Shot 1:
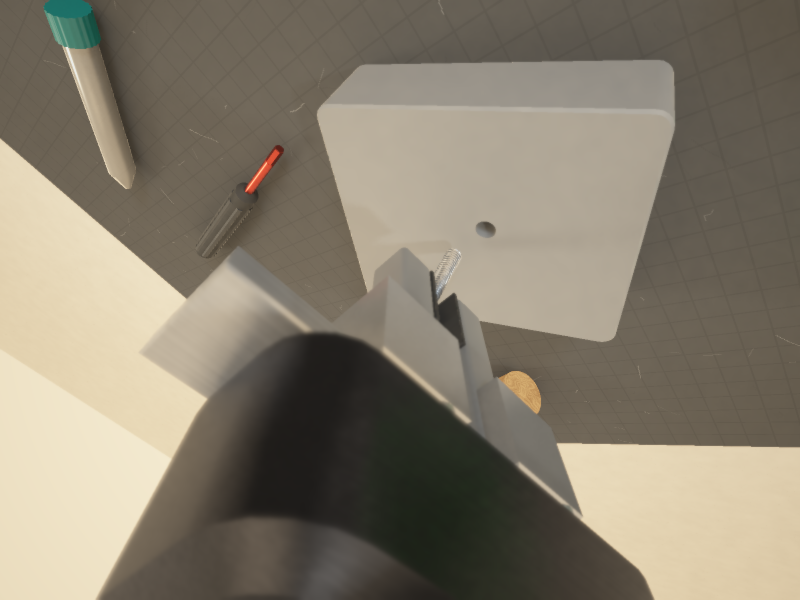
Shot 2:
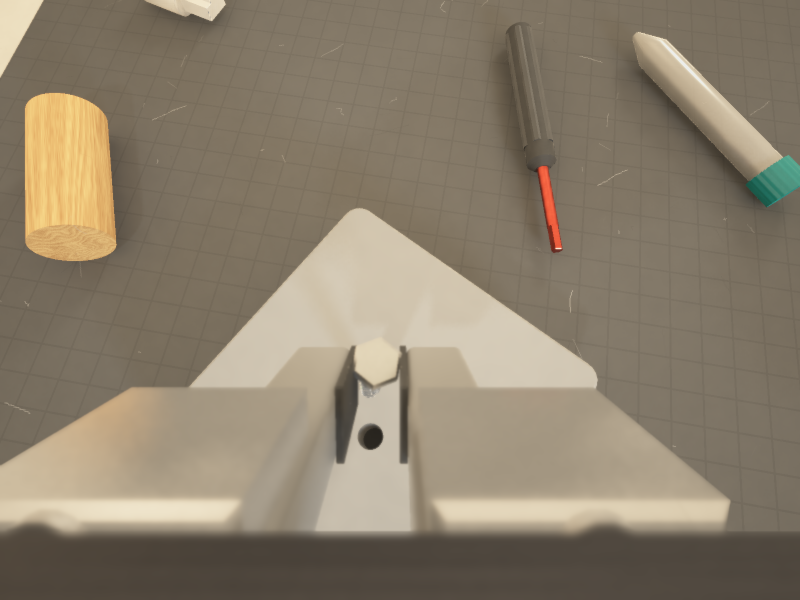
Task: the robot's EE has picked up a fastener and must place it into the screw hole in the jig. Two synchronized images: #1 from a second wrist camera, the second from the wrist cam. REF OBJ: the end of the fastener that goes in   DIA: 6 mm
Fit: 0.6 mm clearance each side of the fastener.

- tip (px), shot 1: (454, 254)
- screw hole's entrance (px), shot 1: (485, 229)
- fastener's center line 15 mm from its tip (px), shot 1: (439, 280)
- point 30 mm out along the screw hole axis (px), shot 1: (462, 291)
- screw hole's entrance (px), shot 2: (370, 436)
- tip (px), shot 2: (369, 387)
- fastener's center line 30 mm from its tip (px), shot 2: (375, 368)
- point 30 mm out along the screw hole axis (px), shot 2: (362, 430)
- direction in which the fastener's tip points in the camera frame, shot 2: [-0.10, 0.31, 0.94]
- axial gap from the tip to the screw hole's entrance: 5.9 mm
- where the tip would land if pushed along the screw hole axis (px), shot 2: (370, 389)
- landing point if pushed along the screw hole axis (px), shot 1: (458, 244)

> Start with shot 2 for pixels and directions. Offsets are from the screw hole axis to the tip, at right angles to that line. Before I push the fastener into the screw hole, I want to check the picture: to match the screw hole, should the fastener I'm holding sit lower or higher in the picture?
lower

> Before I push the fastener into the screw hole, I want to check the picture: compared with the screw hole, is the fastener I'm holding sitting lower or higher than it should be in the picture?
higher

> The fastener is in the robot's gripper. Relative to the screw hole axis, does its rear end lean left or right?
right

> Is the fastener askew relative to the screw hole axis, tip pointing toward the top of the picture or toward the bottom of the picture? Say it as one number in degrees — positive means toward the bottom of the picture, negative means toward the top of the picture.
0
